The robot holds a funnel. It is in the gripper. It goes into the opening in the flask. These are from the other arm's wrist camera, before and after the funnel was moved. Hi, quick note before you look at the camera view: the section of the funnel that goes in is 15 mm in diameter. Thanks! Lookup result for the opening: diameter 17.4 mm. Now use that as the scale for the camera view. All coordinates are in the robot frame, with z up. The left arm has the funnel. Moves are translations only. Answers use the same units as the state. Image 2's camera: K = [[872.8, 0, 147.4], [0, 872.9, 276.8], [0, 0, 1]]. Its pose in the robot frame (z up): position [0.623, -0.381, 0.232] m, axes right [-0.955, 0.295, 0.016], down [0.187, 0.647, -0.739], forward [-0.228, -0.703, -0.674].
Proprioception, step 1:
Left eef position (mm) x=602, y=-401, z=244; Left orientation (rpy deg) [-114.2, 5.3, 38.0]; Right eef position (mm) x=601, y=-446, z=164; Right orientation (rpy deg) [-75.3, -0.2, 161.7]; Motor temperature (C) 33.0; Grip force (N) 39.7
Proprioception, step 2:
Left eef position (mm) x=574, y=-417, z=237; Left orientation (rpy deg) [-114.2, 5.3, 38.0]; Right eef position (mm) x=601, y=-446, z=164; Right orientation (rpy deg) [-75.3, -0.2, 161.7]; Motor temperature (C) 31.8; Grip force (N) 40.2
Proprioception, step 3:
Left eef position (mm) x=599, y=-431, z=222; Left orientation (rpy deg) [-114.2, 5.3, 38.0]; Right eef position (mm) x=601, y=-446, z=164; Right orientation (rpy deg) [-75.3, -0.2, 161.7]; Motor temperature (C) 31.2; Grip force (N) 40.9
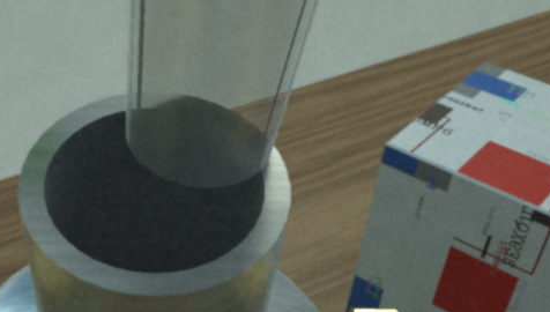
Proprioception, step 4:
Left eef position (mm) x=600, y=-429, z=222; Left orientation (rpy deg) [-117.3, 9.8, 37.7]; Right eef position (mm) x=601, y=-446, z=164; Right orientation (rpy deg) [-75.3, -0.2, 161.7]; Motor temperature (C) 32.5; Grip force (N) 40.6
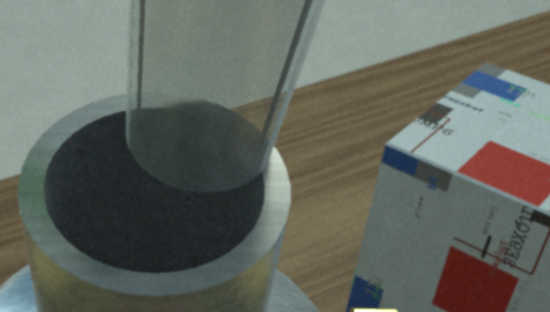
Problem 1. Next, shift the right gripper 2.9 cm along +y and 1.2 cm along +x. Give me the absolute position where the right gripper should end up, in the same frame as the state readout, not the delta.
x=613, y=-417, z=164

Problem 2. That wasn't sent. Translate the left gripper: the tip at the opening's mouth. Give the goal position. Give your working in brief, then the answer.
Now at x=600, y=-429, z=222
Move by x=5, y=3, z=-2
x: 600 + 5 = 605
y: -429 + 3 = -426
z: 222 - 2 = 220
=> x=605, y=-426, z=220

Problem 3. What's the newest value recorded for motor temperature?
32.5 C
